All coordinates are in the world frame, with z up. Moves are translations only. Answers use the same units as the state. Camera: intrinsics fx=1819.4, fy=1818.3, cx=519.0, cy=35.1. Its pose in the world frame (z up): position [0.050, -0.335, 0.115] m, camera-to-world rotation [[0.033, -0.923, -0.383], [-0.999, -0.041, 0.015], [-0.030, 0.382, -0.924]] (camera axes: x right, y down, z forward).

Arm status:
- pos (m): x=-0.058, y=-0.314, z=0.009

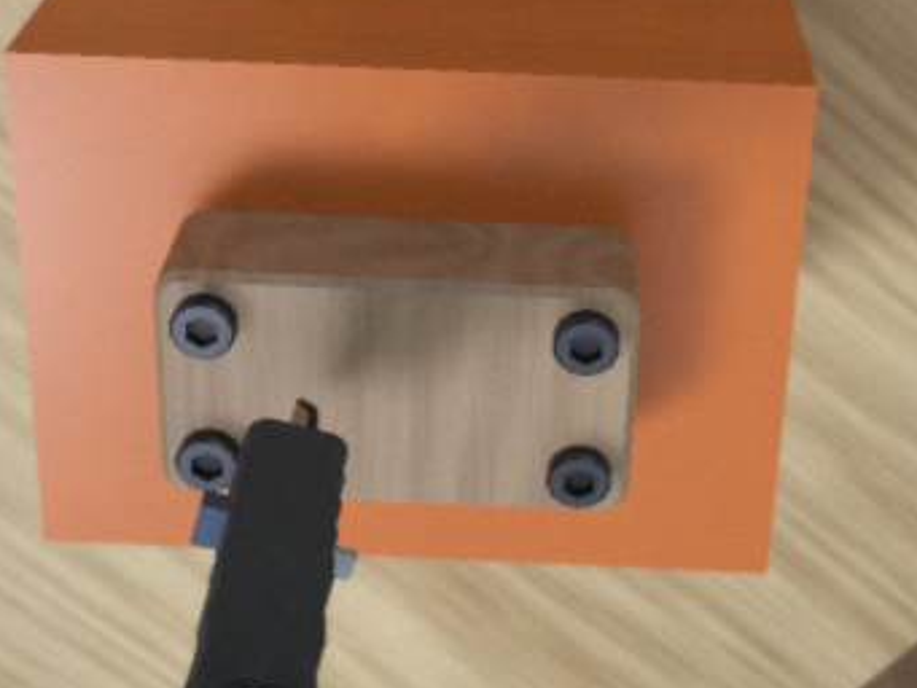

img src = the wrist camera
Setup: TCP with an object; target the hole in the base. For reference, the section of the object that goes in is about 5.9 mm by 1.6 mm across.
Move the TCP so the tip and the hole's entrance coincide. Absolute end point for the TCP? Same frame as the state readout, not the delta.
x=-0.062, y=-0.314, z=0.003
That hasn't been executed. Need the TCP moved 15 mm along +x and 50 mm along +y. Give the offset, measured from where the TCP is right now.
x=0.015, y=0.050, z=0.000
